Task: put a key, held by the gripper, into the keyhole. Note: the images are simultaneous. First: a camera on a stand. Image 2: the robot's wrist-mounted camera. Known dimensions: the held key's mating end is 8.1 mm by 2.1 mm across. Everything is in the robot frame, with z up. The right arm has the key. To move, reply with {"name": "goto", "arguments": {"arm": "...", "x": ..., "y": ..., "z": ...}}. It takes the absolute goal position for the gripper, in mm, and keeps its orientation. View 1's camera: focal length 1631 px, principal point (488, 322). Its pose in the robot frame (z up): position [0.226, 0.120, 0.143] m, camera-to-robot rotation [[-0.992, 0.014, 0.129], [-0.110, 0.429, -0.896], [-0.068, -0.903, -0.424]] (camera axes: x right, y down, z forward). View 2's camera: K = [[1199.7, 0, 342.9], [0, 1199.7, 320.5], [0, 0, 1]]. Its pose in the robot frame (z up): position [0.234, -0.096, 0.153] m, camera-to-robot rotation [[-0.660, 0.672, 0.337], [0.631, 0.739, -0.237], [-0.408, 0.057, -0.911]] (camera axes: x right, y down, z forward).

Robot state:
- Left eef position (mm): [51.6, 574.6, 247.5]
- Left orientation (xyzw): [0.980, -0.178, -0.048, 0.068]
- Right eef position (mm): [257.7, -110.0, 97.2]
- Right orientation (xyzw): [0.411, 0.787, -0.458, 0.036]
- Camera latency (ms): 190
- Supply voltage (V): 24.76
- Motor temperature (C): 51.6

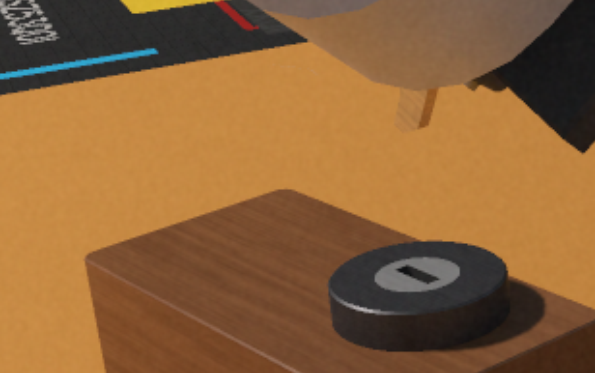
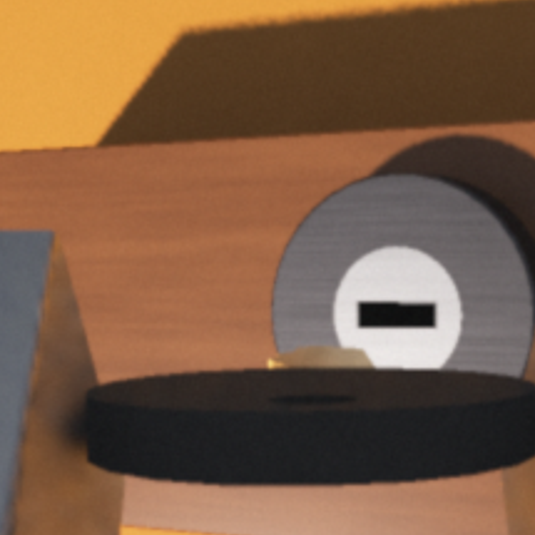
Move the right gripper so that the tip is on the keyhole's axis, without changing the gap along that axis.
{"name": "goto", "arguments": {"arm": "right", "x": 258.4, "y": -113.7, "z": 97.2}}
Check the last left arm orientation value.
[0.980, -0.178, -0.048, 0.068]
